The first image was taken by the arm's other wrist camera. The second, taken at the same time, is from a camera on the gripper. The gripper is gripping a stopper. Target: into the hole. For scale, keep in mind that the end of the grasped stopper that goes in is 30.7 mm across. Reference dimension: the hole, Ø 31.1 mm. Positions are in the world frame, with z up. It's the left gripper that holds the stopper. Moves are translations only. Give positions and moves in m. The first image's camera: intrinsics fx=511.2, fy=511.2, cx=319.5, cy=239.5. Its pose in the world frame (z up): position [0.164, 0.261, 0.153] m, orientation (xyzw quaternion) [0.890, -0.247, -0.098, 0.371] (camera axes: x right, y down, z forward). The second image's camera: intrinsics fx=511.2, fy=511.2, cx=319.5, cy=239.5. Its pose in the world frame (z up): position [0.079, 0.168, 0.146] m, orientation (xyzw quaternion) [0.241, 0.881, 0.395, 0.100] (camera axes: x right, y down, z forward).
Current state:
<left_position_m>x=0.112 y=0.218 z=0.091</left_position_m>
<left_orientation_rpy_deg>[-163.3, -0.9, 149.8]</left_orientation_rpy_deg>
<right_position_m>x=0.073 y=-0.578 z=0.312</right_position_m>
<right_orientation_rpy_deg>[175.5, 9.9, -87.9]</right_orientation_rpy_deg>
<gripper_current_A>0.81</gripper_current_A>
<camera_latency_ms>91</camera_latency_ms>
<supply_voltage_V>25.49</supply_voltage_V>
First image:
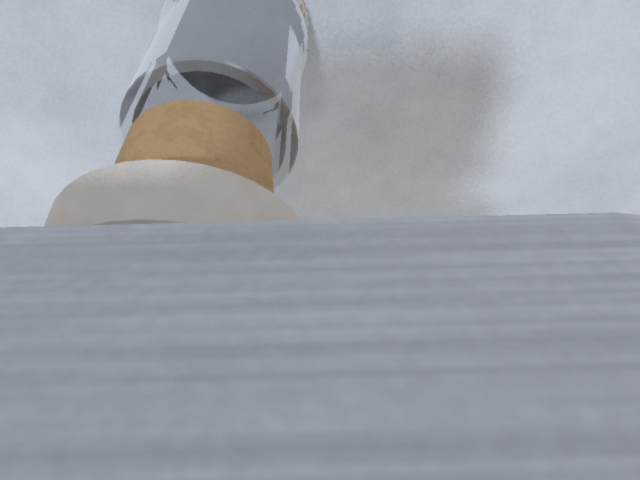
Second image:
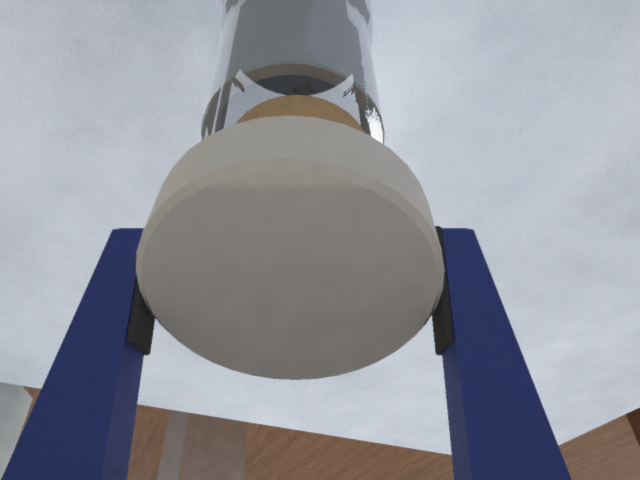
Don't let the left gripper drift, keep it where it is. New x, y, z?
x=0.112 y=0.218 z=0.091

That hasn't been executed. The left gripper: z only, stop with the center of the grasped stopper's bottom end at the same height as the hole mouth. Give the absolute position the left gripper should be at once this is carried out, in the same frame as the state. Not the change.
x=0.112 y=0.218 z=0.085
